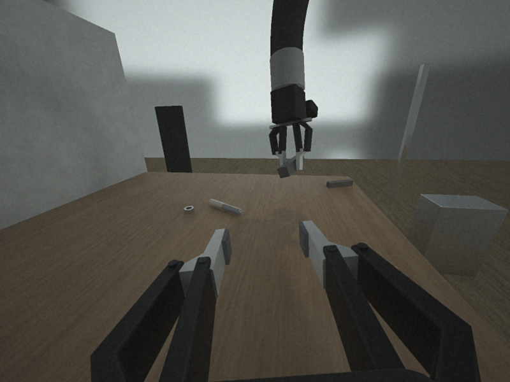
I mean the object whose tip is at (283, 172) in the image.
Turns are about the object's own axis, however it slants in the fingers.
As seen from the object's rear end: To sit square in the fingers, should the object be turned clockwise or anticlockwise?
anticlockwise
